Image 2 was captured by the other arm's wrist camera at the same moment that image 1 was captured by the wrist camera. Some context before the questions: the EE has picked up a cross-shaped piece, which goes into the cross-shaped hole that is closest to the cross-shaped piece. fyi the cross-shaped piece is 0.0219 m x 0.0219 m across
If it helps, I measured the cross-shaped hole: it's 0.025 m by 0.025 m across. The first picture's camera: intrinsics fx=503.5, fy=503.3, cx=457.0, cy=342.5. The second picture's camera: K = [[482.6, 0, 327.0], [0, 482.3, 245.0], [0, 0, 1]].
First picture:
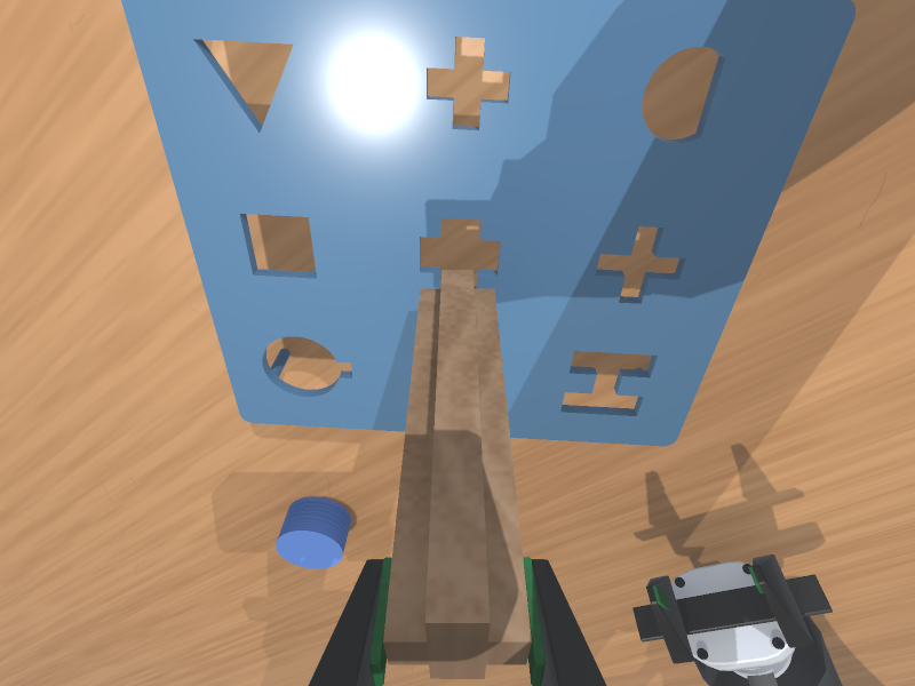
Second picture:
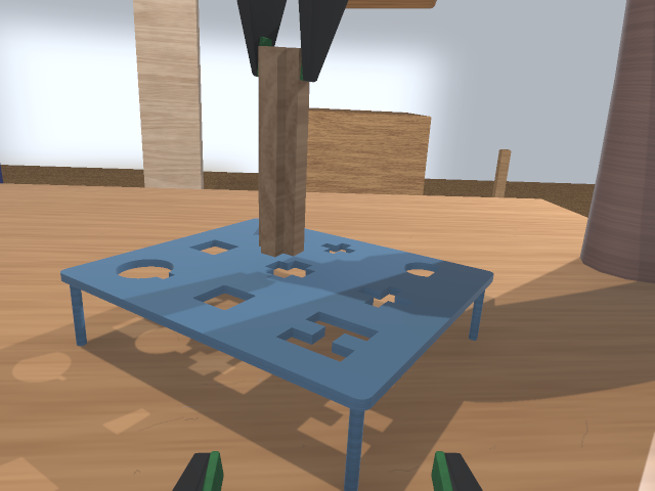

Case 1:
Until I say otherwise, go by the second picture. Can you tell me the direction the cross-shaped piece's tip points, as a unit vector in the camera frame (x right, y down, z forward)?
[-0.05, 0.93, 0.37]
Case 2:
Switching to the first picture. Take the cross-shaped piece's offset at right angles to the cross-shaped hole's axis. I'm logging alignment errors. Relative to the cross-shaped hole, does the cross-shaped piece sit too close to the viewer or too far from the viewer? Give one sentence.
It sits too far from the viewer.
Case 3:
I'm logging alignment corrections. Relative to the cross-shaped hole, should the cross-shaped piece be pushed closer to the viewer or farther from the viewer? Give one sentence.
It should be pushed closer to the viewer.
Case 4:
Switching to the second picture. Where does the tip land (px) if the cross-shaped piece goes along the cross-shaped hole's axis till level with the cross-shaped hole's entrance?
(280, 273)
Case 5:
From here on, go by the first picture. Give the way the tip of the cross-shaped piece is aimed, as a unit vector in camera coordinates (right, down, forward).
[0.00, -0.63, 0.78]
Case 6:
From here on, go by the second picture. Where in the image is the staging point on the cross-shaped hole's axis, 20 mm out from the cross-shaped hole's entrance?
(290, 232)
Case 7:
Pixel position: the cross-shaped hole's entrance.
(289, 268)
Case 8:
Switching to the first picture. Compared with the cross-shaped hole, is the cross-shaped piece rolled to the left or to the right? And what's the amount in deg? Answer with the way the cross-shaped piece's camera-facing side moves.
left, 2°
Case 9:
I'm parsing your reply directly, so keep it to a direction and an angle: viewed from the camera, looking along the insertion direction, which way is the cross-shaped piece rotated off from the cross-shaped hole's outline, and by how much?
counterclockwise 2°
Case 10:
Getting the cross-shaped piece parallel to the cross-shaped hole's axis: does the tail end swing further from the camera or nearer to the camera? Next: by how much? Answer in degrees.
nearer, 3°
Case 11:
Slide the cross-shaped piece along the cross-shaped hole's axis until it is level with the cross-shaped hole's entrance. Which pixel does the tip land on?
(459, 280)
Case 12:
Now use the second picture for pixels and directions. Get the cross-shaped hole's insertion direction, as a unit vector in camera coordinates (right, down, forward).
[-0.05, 0.95, 0.30]
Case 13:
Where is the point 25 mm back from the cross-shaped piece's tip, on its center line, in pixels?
(281, 201)
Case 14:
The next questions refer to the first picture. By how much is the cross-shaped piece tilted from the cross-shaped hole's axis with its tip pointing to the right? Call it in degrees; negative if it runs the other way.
-2
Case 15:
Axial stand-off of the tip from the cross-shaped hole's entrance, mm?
13 mm
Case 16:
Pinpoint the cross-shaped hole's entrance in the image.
(459, 257)
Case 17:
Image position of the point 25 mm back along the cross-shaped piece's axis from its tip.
(457, 355)
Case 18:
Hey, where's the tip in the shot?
(457, 301)
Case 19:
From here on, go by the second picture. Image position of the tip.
(281, 248)
